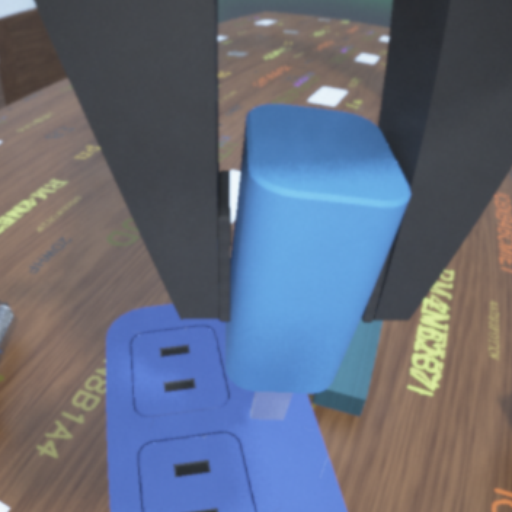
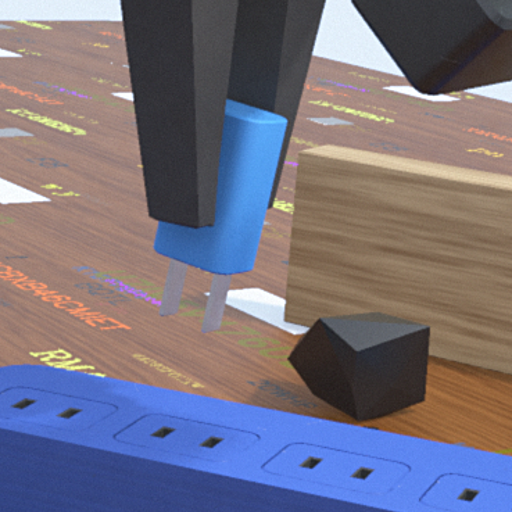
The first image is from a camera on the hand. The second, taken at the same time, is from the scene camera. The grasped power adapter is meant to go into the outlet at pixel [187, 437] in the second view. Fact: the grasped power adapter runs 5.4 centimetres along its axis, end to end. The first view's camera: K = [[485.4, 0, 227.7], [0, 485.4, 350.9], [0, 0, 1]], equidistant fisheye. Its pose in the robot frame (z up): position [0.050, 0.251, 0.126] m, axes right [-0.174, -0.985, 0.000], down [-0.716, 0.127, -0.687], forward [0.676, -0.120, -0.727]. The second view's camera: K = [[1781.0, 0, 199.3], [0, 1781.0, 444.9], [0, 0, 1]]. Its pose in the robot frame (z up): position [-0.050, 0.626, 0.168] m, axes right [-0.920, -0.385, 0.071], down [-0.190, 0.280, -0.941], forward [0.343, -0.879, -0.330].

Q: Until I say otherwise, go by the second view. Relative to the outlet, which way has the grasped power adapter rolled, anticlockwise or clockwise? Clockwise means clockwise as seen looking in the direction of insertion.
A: Clockwise
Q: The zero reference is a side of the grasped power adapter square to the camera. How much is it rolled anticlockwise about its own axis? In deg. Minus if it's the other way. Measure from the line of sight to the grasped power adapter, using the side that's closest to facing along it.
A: -29.8
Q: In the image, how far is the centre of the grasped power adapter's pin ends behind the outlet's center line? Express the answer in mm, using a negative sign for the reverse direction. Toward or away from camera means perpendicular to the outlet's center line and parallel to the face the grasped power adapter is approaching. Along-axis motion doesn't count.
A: 18.3
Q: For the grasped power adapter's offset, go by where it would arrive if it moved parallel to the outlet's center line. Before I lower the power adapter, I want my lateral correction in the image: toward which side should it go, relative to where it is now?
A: The right.
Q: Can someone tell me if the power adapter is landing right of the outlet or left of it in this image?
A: It's landing left of it.
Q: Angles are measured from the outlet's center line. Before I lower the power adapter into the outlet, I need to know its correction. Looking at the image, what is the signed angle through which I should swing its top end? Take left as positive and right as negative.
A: 8.2°
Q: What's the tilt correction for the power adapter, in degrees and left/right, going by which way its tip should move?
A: 8.2° right
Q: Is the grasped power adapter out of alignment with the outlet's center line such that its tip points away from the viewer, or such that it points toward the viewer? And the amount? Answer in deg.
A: Away, 0.2 degrees
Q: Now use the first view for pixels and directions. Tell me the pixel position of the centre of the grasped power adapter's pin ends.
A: (265, 389)
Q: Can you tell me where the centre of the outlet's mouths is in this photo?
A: (195, 492)
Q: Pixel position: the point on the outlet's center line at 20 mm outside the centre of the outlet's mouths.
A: (190, 445)
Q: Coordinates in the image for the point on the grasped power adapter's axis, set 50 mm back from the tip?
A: (318, 170)
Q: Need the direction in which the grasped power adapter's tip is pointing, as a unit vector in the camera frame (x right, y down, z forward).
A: [-0.07, 0.59, 0.80]
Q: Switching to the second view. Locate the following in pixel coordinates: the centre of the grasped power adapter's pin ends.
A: (188, 322)
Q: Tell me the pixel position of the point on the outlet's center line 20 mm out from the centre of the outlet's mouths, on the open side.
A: (193, 357)
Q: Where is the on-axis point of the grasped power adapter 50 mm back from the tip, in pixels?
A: (233, 124)
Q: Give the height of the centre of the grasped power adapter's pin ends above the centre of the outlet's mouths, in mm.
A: 23.4 mm
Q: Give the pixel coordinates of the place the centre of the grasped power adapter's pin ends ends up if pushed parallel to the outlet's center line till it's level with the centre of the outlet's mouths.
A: (182, 412)
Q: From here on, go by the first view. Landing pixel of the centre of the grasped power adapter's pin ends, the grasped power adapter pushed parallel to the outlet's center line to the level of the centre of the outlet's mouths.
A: (259, 450)
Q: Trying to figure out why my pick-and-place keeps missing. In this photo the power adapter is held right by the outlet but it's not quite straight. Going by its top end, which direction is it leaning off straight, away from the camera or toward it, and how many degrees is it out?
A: Toward the camera, 7.0°
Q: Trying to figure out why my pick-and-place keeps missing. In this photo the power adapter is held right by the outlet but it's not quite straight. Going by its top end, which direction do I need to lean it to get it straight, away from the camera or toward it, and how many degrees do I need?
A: Away from the camera, 7.0°
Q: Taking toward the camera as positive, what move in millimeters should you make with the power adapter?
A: 11.1 mm
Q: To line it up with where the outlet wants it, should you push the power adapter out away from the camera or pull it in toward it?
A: Pull in
